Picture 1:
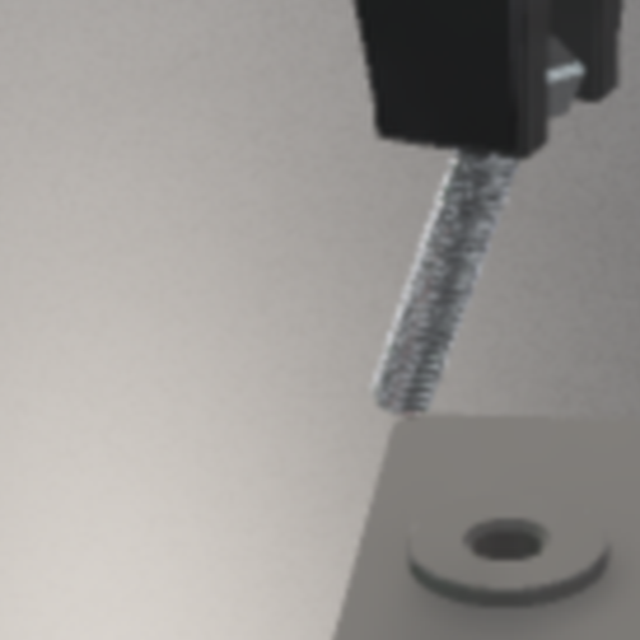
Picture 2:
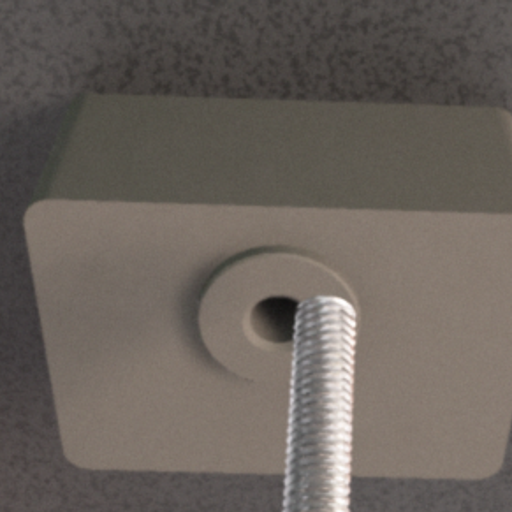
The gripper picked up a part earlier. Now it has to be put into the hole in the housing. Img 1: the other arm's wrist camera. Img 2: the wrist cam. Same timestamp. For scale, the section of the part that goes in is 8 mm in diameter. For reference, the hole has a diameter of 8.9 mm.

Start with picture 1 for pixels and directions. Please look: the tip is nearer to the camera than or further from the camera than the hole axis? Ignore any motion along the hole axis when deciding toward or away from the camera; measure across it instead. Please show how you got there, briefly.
Picture 1: tip at (399,400), hole at (507,539)
Picture 2: tip at (325,311), hole at (278,324)
Let g be the gap along the axis, d the offset away from picture 1's camera, and s the offset to the right in picture 1
s ≈ -12.8 mm
In picture 1 it looks 17.2 mm out along the axis: 0.87 g + 0.48 d + 0.01 s = 17.2
In picture 2 it looks 6.1 mm across the axis (right is positive): 0.99 d + 0.15 s = 6.1
Solving: g = 15.4 mm, d = 8.1 mm
=> Further
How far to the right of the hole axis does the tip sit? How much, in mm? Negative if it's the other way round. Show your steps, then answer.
Tip at (399,400), hole at (507,539)
Gap along the axis ≈ 15.3 mm
Pushed straight in, it lands at (403,510)
Its miss has a component of 103.3 px to the left
Scale that way ≈ 8.05 px/mm
Offset = 103.3 / 8.05 = 12.8 mm
=> -12.8
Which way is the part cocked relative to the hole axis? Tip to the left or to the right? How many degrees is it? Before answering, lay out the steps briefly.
Tip at (399,400)
30 mm back along its center line: (475,188)
If it were straight, that would be at (391,171)
The difference has a component of 83.1 px to the right
At about 8.53 px/mm, that's 83.1 / 8.53 = 9.7 mm
Its back end leans asin(9.7 / 30) = 19° that way, so its tip points to the left
=> 19° left
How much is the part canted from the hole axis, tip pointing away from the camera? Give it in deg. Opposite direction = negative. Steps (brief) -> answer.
If it were straight, the part would be seen about 64° from end-on
It's seen about 61° from end-on
Its back end leans 64 - 61 = 3° nearer to the camera, so its tip points further from the camera
=> +3
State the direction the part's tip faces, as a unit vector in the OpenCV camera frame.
[-0.31, 0.80, 0.51]
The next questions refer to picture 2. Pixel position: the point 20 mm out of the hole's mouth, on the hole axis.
(273,411)
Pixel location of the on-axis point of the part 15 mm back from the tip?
(320,409)
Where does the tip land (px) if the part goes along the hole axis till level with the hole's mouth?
(325,248)
